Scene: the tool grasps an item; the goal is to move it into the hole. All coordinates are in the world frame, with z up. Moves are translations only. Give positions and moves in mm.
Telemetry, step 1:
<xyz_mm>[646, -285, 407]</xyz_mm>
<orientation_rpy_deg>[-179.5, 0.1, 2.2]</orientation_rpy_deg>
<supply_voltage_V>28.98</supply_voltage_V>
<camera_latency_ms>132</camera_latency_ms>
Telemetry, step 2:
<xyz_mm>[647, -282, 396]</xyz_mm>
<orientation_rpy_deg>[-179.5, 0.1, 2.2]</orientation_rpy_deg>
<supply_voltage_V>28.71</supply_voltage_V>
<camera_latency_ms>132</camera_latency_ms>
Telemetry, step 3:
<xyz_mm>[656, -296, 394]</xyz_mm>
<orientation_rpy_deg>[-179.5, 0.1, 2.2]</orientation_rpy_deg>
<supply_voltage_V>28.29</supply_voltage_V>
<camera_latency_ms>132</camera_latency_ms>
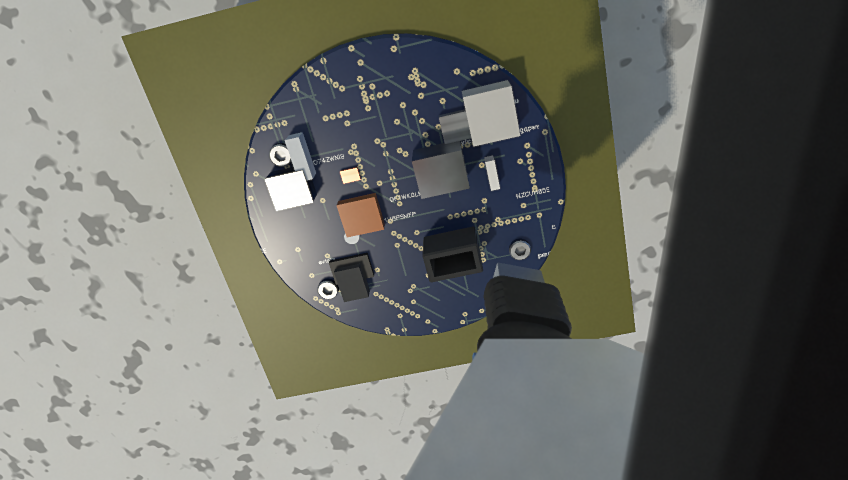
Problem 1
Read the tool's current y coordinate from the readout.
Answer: -296 mm
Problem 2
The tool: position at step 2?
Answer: [647, -282, 396]
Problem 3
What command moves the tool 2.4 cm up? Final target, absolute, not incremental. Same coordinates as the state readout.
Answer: [656, -296, 418]
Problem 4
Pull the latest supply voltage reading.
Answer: 28.29 V
